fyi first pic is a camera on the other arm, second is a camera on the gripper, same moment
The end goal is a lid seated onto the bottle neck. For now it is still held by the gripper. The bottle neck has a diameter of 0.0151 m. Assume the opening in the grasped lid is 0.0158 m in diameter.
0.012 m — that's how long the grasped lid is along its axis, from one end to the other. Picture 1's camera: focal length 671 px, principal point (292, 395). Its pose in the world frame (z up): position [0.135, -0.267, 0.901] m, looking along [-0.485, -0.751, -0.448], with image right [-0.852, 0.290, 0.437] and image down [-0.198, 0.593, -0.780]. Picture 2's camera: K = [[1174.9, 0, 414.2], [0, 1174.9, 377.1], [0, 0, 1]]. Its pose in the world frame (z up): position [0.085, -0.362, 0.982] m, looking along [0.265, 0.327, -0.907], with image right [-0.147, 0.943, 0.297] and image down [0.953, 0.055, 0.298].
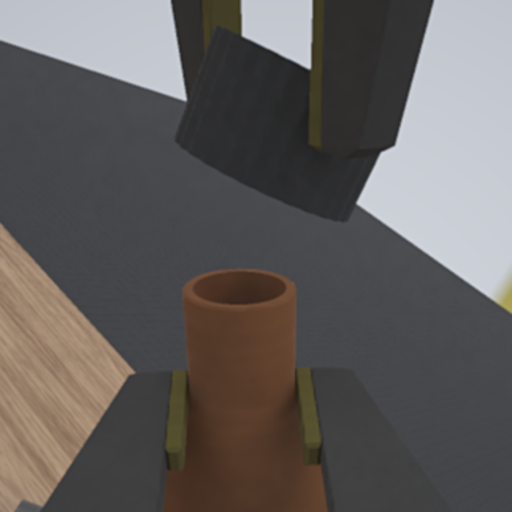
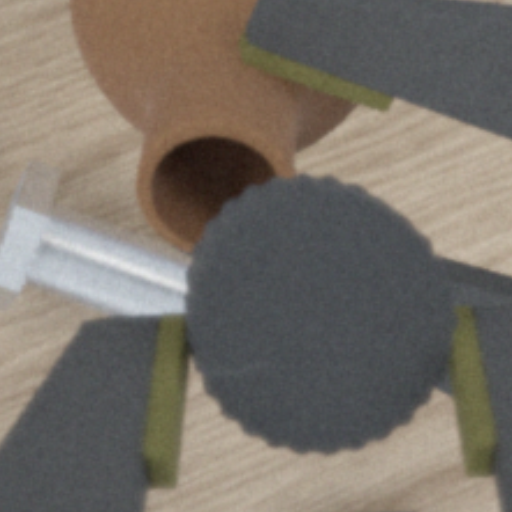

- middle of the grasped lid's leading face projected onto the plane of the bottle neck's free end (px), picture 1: (264, 309)
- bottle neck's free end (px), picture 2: (216, 194)
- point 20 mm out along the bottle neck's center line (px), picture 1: (235, 125)
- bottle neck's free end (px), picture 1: (239, 287)

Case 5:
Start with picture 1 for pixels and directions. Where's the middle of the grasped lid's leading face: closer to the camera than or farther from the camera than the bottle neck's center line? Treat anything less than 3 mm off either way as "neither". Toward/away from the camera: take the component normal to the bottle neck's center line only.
closer

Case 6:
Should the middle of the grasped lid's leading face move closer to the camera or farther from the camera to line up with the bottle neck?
farther
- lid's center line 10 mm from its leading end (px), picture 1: (301, 89)
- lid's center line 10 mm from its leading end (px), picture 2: (323, 322)

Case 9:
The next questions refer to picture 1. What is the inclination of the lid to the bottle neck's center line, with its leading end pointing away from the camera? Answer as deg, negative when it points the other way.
-4

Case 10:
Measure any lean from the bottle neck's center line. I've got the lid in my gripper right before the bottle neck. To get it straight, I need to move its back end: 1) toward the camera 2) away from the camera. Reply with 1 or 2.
1
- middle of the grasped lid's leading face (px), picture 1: (263, 179)
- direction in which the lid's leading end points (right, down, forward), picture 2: [-0.21, -0.28, 0.94]
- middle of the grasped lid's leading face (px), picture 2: (306, 295)

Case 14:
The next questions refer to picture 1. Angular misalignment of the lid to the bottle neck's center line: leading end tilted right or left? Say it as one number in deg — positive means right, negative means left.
-24

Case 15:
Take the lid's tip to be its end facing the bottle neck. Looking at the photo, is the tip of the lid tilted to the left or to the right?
To the left.
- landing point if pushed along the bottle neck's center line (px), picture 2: (304, 199)
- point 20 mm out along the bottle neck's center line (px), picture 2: (205, 322)
